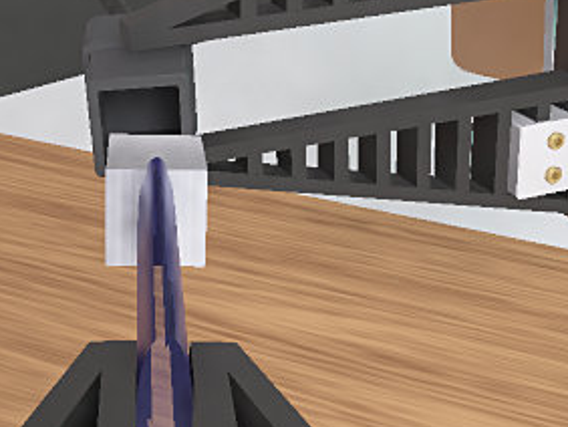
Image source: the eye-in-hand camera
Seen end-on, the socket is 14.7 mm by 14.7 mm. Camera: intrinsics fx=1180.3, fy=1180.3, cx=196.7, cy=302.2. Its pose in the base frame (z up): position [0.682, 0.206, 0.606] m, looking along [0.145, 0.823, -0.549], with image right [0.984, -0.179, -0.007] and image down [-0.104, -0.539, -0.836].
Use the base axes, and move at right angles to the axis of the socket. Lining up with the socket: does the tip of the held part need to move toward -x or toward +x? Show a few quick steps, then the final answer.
Move to the right ≈ -2.0 mm, along [0.99, -0.13, 0.00]
Move away from the viewer ≈ 1.2 mm, along [-0.02, -0.10, -0.99]
x: -2.0 × 0.99 + 1.2 × -0.02 = -2.0 mm
Answer: -x
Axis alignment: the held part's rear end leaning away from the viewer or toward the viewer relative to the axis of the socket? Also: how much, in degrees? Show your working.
If it were straight, the held part would be seen about 21° from end-on
It's seen about 15° from end-on
Its rear end leans 21 - 15 = 6° toward the viewer, so its leading end points away from the viewer
Answer: Toward, 6°
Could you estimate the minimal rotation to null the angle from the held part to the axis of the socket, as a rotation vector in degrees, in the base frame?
[6, -1, 0]
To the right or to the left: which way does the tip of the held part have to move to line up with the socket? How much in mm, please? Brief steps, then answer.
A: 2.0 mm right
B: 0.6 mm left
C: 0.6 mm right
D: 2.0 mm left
Leading end at [154, 177], socket at [141, 126]
Gap along the axis ≈ 28.8 mm
Pushed straight in, it lands at [152, 120]
Its miss has a component of 10.9 px to the right
Scale that way ≈ 5.46 px/mm
Offset = 10.9 / 5.46 = 2.0 mm
Answer: D
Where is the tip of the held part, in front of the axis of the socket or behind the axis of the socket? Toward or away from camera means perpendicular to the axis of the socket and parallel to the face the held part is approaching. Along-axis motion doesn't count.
In front
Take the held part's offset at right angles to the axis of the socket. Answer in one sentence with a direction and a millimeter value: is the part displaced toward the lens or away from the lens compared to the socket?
It is displaced 1.2 mm toward the lens.
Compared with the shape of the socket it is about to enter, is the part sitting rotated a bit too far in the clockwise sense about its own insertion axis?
Yes
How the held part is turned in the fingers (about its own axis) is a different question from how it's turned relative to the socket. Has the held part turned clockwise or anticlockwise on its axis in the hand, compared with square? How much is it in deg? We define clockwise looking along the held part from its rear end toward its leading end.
0°
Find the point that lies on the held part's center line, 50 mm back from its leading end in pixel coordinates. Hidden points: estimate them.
[159, 287]
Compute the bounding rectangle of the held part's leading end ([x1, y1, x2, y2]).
[111, 135, 198, 219]
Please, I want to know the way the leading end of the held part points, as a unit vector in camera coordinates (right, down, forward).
[-0.04, -0.37, 0.93]
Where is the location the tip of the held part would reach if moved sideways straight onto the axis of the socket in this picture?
[142, 185]
